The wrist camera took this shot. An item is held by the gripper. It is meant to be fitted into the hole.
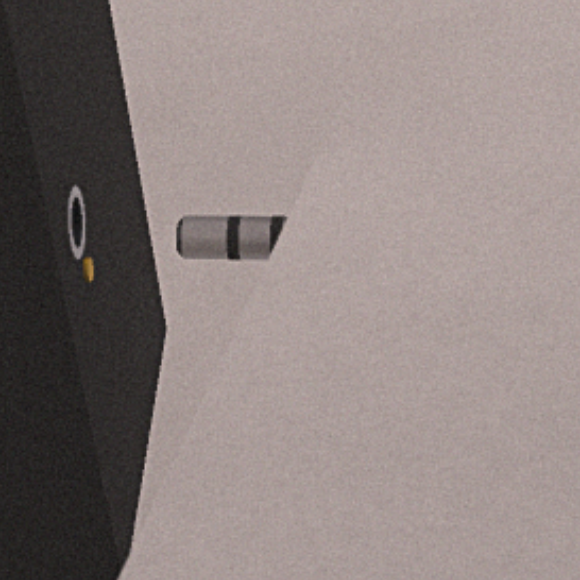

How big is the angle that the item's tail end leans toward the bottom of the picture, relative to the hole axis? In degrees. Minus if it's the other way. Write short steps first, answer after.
Leading end at (178, 236)
10 mm back along its center line: (300, 238)
If it were straight, that would be at (300, 228)
The difference has a component of 10.2 px toward the bottom of the picture
At about 12.62 px/mm, that's 10.2 / 12.62 = 0.8 mm
Its tail end leans asin(0.8 / 10) = 5° that way, so its leading end points toward the top of the picture
Answer: 5
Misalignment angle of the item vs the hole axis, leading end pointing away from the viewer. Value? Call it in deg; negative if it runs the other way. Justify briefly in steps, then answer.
Leading end at (178, 236)
10 mm back along its center line: (300, 238)
If it were straight, that would be at (300, 228)
The difference has a component of 0.1 px toward the viewer
At about 1.03 px/mm, that's 0.1 / 1.03 = 0.1 mm
Its tail end leans asin(0.1 / 10) = 1° that way, so its leading end points away from the viewer
Answer: 1
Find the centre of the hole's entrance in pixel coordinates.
(76, 222)
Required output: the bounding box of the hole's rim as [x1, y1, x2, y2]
[70, 196, 82, 248]
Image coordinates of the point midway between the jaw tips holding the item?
(452, 198)
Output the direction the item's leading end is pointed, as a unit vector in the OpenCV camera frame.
[-1.00, 0.01, 0.09]
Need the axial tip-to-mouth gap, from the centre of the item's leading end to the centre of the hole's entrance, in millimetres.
9.0
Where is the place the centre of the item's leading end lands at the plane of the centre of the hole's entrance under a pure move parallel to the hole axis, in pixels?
(70, 244)
